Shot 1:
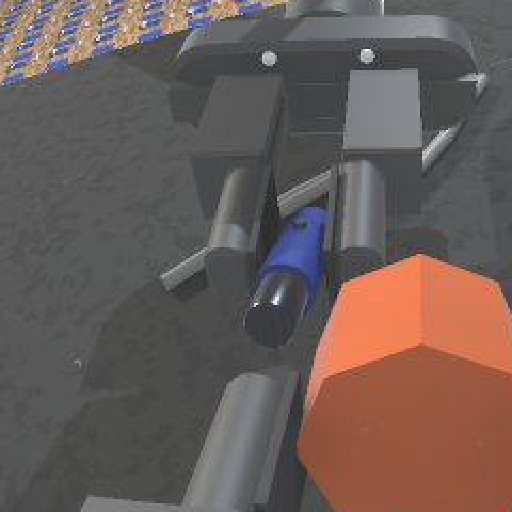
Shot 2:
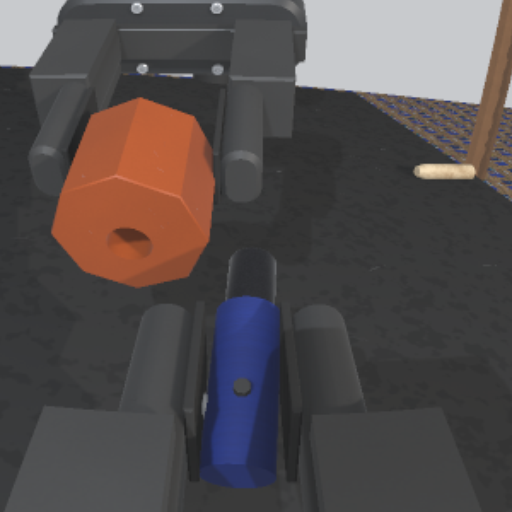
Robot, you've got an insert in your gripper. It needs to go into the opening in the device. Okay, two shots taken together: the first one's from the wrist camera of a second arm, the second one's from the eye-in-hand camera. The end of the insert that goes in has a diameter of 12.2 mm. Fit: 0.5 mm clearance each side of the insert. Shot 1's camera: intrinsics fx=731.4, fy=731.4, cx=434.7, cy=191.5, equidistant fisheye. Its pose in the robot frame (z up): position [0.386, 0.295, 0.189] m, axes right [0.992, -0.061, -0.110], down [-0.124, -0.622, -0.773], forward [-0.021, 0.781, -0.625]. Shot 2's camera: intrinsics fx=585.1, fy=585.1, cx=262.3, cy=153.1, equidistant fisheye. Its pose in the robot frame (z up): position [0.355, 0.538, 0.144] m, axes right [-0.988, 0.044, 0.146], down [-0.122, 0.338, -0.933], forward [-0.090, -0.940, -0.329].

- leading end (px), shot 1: (269, 325)
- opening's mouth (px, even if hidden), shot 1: (420, 357)
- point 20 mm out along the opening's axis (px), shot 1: (419, 313)
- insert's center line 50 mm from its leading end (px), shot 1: (307, 241)
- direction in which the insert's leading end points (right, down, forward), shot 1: [-0.02, 0.32, -0.95]
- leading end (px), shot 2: (253, 262)
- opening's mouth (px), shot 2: (129, 244)
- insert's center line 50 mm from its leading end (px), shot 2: (239, 440)
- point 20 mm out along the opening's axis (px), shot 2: (116, 301)
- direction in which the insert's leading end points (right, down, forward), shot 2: [0.05, -0.63, 0.77]
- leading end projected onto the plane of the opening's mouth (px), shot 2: (253, 240)
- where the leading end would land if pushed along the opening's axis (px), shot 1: (263, 343)

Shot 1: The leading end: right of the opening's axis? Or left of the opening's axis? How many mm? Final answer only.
left, 34.5 mm

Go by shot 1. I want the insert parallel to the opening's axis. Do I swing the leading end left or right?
right

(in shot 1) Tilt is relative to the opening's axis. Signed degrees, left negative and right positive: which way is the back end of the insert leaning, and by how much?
+2°

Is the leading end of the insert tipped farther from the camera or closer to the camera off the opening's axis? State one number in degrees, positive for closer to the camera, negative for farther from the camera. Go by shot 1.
0
